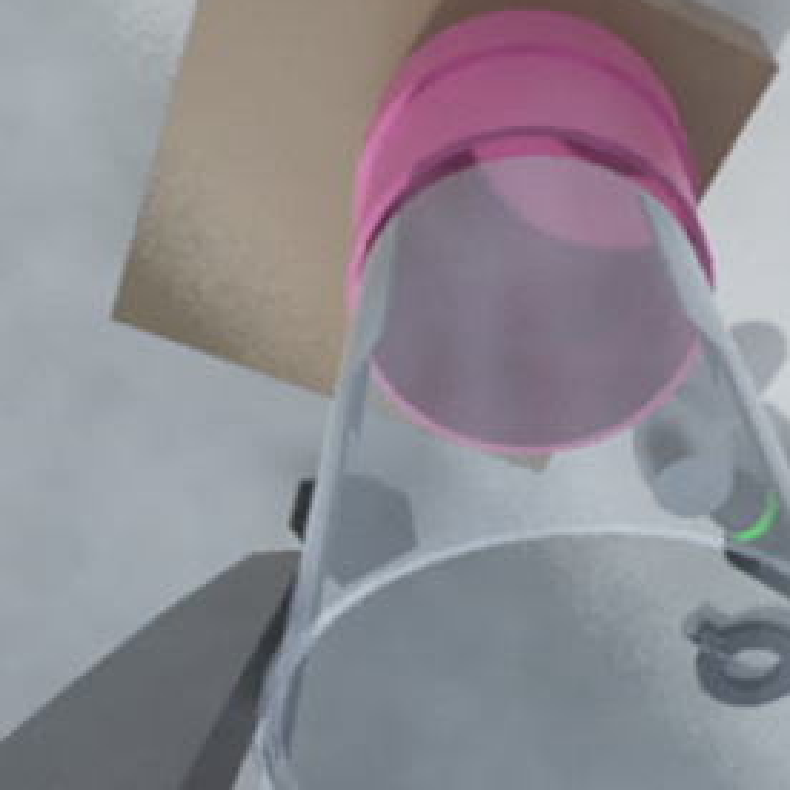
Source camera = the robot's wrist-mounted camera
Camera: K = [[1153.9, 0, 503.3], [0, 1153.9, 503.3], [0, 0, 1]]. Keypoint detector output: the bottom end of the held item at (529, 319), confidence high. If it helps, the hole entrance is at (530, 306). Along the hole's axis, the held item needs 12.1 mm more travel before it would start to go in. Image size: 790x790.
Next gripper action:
Swing the held item's back end 4 deg nearer to the camera, pivoting on its leading end. Move the held item 4.3 mm further from the camera. Then slide it straight in.
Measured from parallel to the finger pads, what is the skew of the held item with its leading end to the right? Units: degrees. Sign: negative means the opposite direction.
-1
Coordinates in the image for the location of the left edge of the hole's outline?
(358, 316)
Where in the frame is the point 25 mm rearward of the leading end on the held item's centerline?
(539, 419)
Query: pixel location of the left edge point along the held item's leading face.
(357, 332)
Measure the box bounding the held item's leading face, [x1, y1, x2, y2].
[355, 156, 701, 453]
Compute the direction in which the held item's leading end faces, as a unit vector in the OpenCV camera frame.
[-0.04, -0.67, 0.74]
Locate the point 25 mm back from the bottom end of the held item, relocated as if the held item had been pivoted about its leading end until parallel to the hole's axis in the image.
(534, 410)
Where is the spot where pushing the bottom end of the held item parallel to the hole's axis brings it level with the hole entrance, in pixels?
(527, 283)
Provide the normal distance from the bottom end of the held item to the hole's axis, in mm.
4.3
